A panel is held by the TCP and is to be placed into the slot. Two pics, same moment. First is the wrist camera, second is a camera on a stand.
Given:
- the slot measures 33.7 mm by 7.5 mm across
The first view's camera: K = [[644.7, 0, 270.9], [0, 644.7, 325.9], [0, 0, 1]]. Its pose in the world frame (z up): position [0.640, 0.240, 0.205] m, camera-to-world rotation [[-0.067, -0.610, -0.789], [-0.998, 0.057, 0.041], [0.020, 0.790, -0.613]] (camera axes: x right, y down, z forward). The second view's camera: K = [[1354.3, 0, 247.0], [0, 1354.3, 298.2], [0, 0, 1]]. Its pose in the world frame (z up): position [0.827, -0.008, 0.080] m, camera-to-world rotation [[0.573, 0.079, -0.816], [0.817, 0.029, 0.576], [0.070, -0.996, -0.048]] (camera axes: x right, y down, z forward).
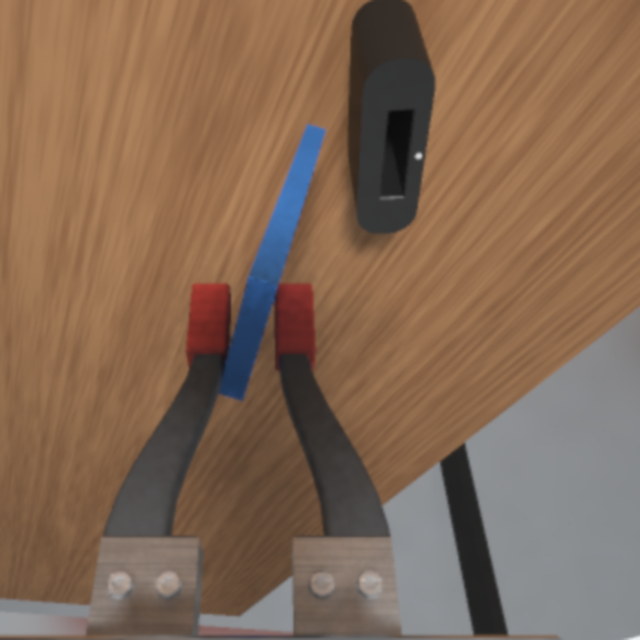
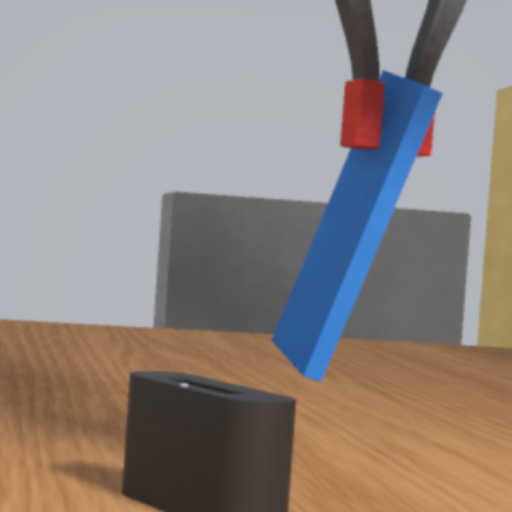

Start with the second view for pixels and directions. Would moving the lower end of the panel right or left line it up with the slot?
left
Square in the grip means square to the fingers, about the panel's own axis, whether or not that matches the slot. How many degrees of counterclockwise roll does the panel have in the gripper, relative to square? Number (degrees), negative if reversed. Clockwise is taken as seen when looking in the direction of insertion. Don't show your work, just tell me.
-14
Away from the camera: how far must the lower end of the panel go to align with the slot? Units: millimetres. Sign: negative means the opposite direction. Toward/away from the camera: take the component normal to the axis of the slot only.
-17
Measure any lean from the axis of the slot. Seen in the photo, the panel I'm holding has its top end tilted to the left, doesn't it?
No
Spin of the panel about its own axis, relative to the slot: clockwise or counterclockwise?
clockwise
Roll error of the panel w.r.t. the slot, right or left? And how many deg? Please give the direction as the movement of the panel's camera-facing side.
left, 16°
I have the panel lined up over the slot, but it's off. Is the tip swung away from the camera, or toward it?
Away from the camera.
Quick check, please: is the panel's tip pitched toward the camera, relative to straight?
No
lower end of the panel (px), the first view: (302, 174)
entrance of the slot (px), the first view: (396, 157)
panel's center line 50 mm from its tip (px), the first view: (276, 252)
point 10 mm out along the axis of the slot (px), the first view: (400, 177)
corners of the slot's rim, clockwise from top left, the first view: (388, 112), (413, 110), (403, 196), (381, 198)
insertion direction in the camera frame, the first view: [-0.02, -0.79, 0.61]
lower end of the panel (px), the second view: (295, 360)
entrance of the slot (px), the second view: (205, 385)
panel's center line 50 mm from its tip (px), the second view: (360, 205)
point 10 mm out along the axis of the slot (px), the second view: (207, 350)
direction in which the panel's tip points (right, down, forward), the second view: [-0.37, 0.91, 0.18]
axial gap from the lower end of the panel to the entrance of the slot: 7 mm
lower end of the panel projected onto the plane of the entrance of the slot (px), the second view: (293, 385)
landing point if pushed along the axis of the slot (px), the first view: (301, 160)
